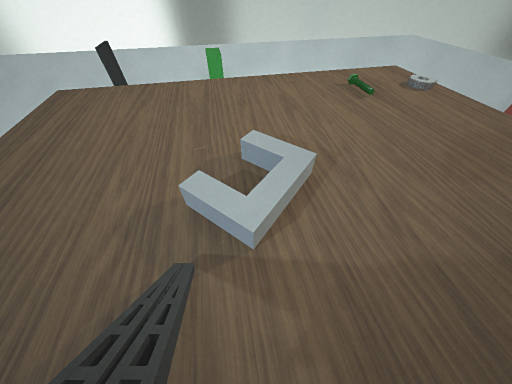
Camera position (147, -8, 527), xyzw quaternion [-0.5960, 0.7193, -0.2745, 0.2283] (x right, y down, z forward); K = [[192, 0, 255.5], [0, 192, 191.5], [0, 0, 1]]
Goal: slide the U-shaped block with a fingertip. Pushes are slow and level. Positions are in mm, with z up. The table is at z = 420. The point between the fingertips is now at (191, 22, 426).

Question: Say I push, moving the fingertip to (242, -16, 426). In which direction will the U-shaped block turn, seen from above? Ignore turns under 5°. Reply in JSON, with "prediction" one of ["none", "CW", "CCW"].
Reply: {"prediction": "CW"}
